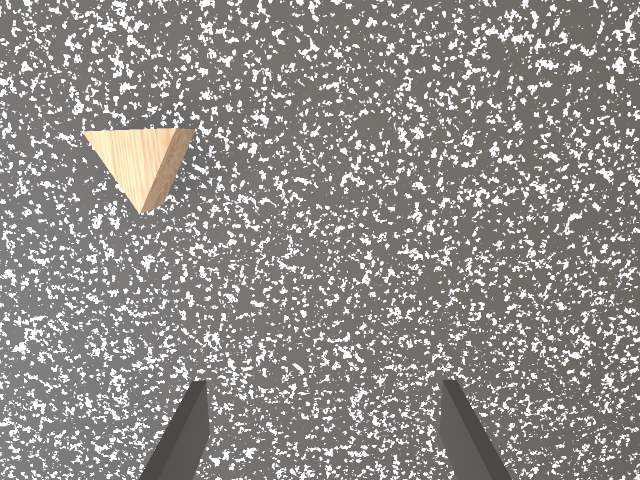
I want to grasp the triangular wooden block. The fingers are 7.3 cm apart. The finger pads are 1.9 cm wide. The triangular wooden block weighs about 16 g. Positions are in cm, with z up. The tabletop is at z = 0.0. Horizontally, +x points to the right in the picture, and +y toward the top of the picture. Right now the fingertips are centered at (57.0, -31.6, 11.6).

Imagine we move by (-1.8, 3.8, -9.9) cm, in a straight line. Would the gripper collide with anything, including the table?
No

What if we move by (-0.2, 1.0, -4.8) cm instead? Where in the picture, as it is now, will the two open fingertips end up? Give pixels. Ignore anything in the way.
(231, 317) and (405, 316)

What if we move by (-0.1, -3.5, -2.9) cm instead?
(229, 442) and (413, 441)

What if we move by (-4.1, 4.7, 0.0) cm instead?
(59, 262) and (308, 261)

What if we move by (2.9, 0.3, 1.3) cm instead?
(296, 424) and (553, 423)

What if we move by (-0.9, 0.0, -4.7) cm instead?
(214, 340) and (388, 339)

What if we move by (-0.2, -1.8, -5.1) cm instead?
(236, 375) and (403, 374)

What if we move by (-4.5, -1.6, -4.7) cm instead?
(134, 376) and (304, 375)
